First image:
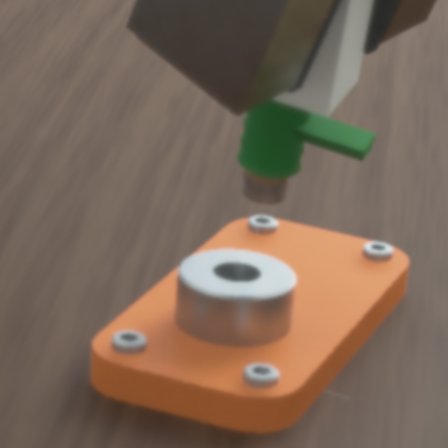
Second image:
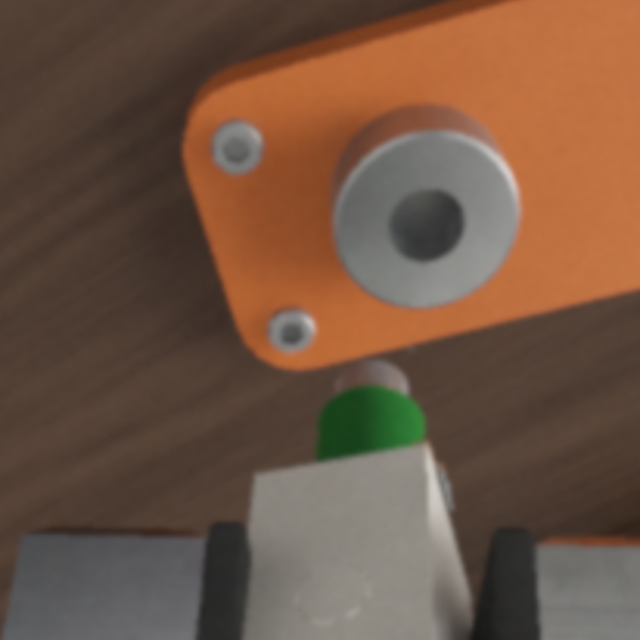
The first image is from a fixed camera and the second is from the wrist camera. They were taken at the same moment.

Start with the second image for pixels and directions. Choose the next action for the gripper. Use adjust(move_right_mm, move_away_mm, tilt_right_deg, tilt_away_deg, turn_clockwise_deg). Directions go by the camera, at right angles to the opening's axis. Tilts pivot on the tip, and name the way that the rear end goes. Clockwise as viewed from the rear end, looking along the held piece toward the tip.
adjust(7.5, -5.9, 6, -7, 0)
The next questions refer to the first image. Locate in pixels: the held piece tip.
(263, 193)
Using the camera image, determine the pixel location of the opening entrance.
(237, 272)
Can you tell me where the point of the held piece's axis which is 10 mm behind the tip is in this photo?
(275, 130)
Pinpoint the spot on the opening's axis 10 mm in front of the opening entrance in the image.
(242, 208)
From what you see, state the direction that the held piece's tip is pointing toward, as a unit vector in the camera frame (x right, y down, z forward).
[-0.19, 0.82, 0.53]
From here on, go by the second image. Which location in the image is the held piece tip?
(371, 387)
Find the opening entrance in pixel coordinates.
(426, 226)
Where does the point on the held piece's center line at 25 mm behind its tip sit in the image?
(366, 614)
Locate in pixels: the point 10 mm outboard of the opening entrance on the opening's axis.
(439, 273)
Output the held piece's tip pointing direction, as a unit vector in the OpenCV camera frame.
[0.08, -0.74, 0.67]
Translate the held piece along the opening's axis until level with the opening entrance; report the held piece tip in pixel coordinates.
(359, 301)
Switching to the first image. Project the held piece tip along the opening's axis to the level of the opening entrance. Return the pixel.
(254, 299)
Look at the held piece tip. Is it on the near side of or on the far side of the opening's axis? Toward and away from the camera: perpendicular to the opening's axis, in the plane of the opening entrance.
near side
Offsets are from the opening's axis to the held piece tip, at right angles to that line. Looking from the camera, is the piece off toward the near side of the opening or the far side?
Near side
